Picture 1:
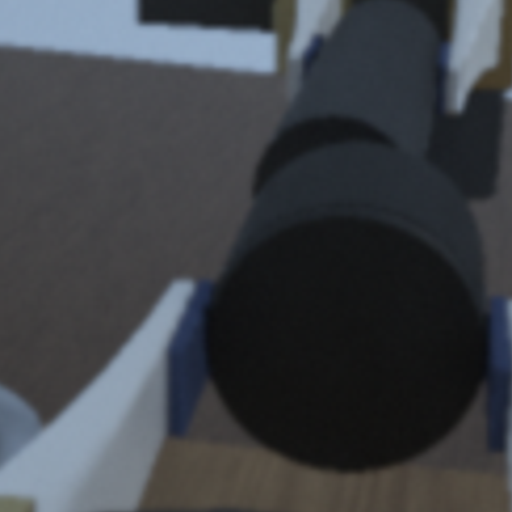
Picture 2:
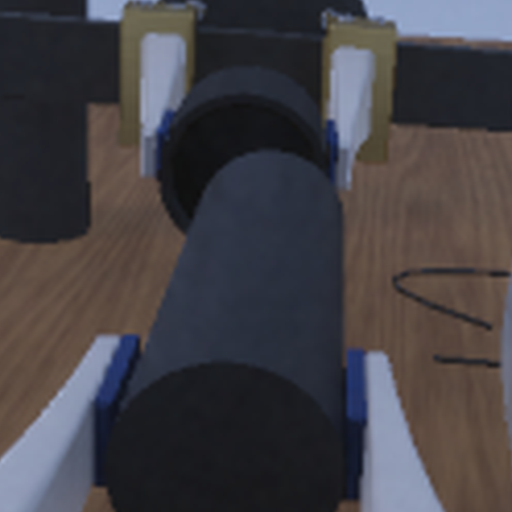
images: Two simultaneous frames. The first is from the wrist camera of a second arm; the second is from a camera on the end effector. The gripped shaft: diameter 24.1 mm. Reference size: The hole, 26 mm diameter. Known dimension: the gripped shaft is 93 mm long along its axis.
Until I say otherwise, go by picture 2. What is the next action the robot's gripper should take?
Move the gripped shaft 5.5 mm left. Then slide it straight in.

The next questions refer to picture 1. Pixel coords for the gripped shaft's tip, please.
(334,195)

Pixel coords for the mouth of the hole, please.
(361,261)

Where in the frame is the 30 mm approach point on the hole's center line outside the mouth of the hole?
(373,193)

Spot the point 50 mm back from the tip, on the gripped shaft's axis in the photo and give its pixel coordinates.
(365,108)

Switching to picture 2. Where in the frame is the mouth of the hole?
(243,178)

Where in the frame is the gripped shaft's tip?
(271,222)

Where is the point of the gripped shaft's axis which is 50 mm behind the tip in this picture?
(252,326)

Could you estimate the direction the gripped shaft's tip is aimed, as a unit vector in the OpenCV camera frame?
[-0.03, -0.31, 0.95]

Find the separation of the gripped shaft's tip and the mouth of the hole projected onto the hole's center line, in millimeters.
26.9 mm

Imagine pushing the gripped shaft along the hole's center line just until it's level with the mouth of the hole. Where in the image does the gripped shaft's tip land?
(274,179)

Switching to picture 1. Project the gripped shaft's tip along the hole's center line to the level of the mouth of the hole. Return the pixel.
(318,258)
